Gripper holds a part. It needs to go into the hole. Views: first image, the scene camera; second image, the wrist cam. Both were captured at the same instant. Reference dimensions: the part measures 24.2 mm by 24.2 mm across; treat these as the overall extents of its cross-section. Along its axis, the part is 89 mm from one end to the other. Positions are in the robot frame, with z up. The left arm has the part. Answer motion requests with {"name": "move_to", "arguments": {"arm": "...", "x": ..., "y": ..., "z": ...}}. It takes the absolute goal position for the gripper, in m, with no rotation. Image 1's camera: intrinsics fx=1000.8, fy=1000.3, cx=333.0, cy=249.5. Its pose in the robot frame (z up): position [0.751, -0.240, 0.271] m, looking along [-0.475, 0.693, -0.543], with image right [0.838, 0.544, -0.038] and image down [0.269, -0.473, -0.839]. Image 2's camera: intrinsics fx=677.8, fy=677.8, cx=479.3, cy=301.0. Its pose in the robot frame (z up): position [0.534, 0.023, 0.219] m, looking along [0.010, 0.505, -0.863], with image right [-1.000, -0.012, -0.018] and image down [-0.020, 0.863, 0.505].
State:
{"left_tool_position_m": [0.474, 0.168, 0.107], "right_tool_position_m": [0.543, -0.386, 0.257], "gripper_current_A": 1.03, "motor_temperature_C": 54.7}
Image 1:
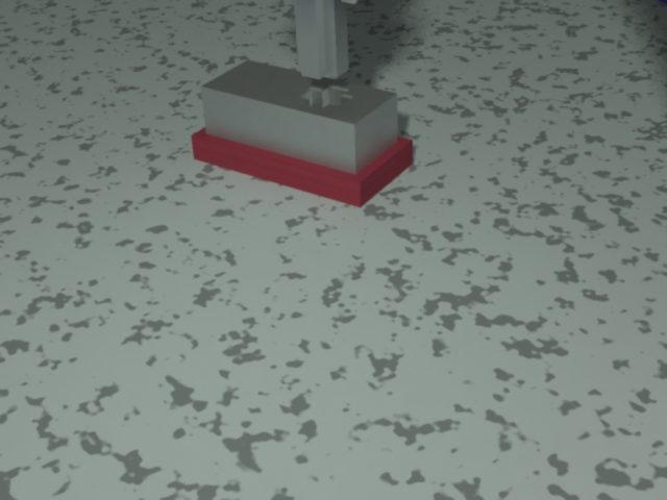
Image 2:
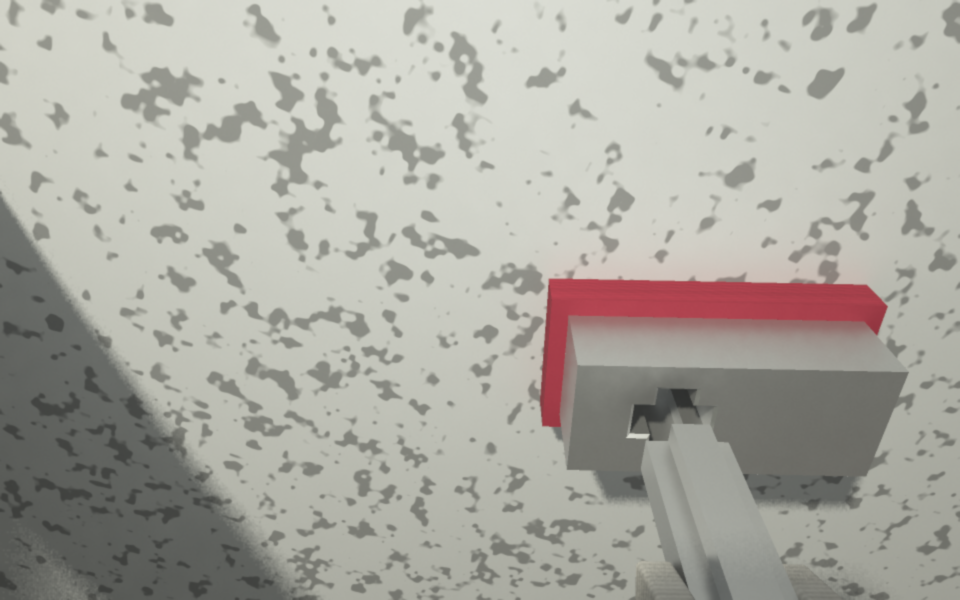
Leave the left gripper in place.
{"name": "move_to", "arguments": {"arm": "left", "x": 0.474, "y": 0.168, "z": 0.107}}

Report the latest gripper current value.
1.03 A

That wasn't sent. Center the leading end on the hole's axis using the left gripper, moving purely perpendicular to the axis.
{"name": "move_to", "arguments": {"arm": "left", "x": 0.474, "y": 0.168, "z": 0.107}}
